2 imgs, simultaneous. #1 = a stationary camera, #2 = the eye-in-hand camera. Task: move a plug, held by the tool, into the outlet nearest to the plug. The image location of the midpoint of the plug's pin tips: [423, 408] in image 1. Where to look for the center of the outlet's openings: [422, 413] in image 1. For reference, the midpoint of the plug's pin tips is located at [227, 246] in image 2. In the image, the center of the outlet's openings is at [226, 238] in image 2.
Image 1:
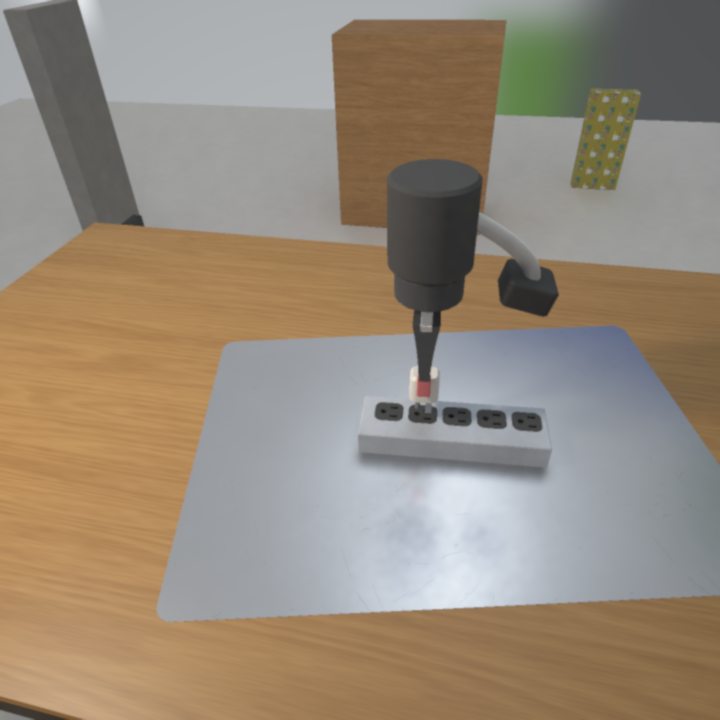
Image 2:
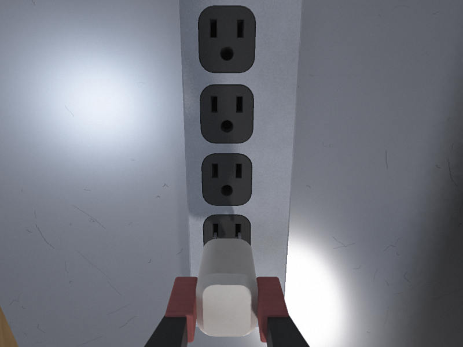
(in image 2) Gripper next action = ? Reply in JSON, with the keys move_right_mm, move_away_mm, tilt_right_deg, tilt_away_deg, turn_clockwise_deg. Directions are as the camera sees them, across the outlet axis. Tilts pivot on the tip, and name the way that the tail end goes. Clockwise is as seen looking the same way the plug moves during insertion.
{"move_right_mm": -0.4, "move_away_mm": 0.0, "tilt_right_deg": 0, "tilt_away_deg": 0, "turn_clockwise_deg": 0}
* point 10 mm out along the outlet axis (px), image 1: [423, 406]
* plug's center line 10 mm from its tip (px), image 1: [423, 400]
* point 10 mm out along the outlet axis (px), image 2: [226, 247]
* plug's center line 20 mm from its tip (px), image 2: [227, 267]
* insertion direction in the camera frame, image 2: [0.01, -0.25, 0.97]
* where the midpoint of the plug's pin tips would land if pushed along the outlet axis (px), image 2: [227, 238]
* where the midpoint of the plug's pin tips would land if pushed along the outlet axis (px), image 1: [422, 414]
